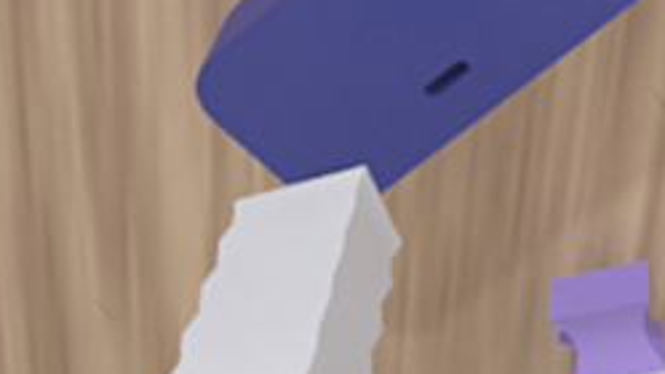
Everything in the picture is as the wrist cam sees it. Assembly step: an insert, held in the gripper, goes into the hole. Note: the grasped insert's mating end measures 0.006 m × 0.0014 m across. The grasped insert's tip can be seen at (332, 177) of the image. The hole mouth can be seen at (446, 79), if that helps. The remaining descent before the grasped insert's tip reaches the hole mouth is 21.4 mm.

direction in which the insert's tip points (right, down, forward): [-0.01, -0.51, 0.86]
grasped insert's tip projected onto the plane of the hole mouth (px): (365, 73)
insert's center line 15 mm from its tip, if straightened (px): (304, 266)
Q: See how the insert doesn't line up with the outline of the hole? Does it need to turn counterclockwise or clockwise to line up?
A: counterclockwise
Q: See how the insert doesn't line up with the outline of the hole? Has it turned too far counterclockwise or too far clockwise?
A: clockwise
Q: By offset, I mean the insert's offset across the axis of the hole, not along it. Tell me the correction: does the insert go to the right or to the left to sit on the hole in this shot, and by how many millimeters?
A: To the right, 8.9 millimeters
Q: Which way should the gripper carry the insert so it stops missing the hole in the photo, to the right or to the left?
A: It should carry it to the right.
